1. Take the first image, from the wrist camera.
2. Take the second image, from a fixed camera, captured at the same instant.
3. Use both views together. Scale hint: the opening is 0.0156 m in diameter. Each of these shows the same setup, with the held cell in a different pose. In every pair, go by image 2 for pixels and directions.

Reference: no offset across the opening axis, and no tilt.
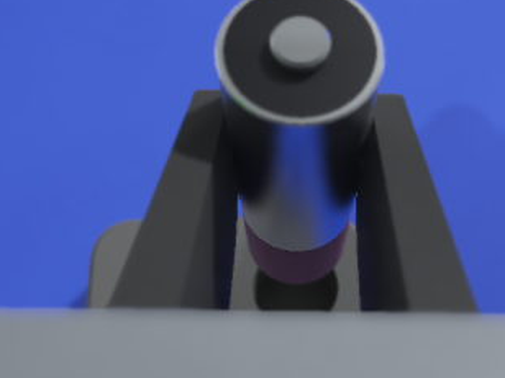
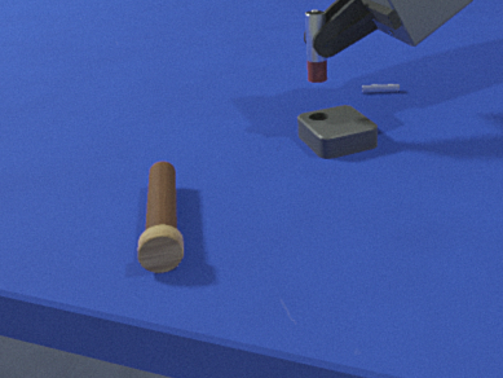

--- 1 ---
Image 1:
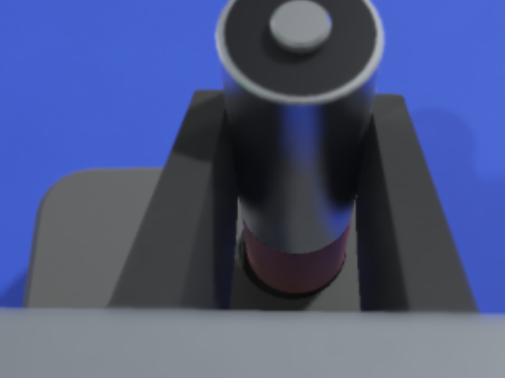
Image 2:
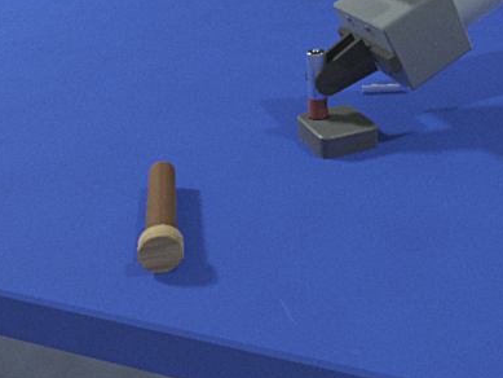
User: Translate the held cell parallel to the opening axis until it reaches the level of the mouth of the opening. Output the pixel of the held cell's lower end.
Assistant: [318, 116]
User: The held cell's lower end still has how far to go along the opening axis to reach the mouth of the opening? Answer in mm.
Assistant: 0.2 mm

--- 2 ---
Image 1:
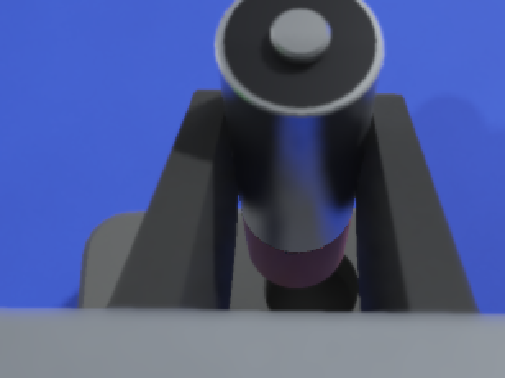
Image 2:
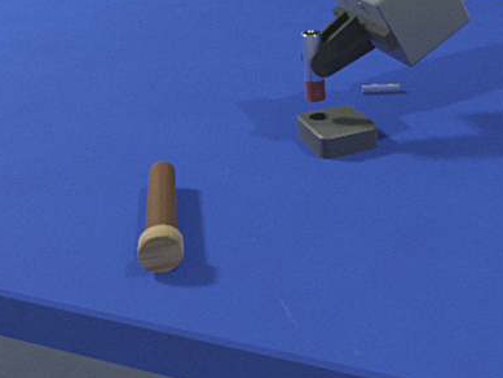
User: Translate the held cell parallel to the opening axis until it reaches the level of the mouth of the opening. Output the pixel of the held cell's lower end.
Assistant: [316, 118]
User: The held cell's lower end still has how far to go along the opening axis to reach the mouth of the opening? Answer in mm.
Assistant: 15.3 mm

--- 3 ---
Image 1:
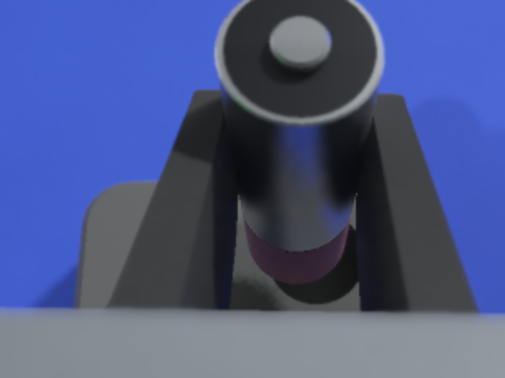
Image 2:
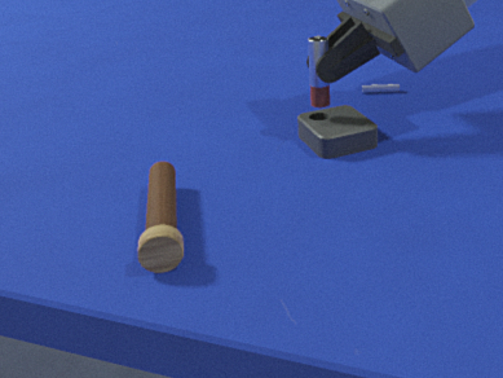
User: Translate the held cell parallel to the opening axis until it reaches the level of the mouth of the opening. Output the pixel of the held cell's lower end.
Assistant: [321, 117]
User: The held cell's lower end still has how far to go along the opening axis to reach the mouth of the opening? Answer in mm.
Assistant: 10.6 mm

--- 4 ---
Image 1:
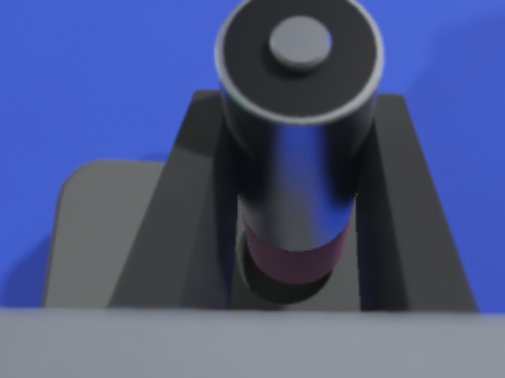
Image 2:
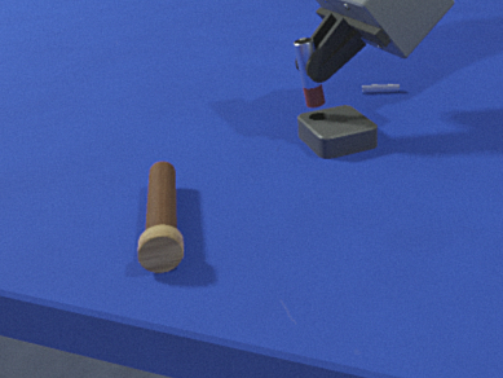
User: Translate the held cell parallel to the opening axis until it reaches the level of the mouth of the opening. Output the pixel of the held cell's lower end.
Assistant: [316, 116]
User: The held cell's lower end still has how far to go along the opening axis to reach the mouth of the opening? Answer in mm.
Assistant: 9.6 mm

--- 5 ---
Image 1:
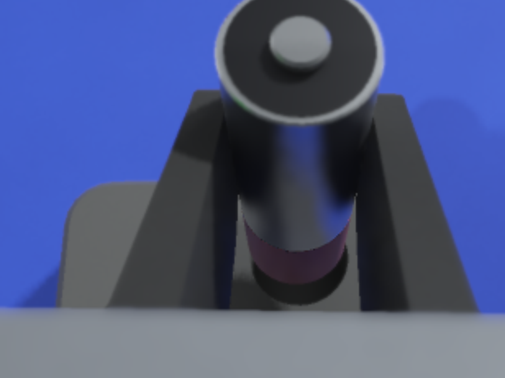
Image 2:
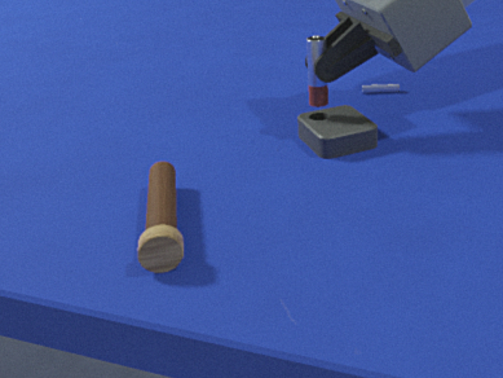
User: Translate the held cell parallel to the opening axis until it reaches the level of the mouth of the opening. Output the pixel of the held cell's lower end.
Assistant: [319, 116]
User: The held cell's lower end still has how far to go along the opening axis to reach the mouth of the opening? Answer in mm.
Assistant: 10.2 mm
